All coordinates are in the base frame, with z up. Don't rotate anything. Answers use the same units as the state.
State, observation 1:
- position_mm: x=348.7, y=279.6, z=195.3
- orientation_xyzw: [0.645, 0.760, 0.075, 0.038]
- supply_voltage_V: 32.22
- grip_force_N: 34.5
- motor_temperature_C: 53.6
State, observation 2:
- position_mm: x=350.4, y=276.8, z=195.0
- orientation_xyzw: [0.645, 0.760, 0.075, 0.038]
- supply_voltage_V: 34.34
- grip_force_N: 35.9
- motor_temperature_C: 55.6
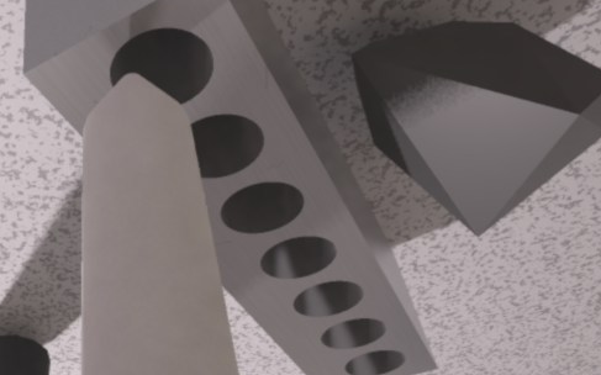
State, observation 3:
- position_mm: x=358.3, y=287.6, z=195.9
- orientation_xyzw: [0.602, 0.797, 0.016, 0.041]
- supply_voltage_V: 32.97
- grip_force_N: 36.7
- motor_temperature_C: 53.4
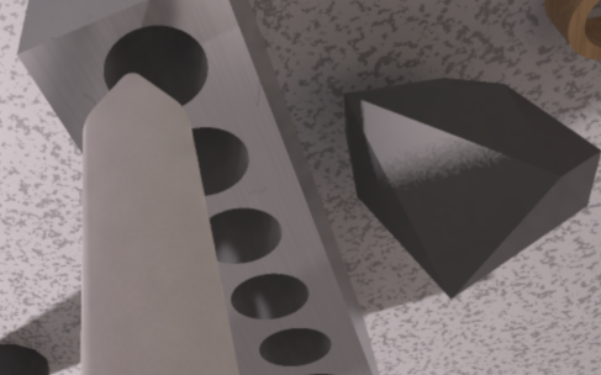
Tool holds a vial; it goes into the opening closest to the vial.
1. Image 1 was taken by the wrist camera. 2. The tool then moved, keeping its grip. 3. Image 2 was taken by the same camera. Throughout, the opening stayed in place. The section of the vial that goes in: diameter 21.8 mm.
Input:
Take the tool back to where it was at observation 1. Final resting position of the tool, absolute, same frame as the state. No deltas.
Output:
x=348.7, y=279.6, z=195.3

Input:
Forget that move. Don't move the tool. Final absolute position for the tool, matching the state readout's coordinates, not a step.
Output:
x=358.3, y=287.6, z=195.9

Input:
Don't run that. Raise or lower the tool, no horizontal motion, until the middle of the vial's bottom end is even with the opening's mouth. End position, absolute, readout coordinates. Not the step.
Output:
x=358.3, y=287.6, z=191.7
